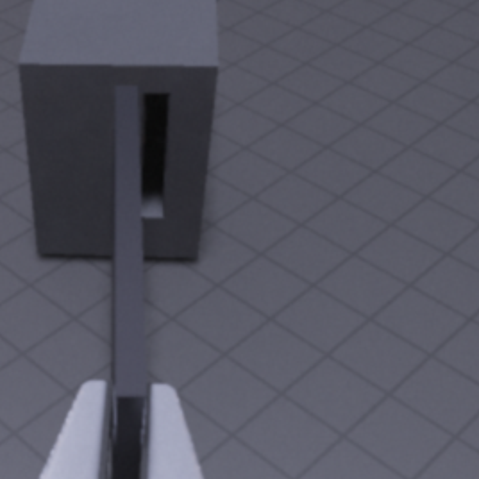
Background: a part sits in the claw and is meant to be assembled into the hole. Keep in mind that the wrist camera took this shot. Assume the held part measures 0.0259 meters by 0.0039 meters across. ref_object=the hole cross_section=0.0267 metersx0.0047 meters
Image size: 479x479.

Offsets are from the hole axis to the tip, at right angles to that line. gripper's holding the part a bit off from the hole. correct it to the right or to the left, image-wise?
to the right

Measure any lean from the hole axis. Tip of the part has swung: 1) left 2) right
1

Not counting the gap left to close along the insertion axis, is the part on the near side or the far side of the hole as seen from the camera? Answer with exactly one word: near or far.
near
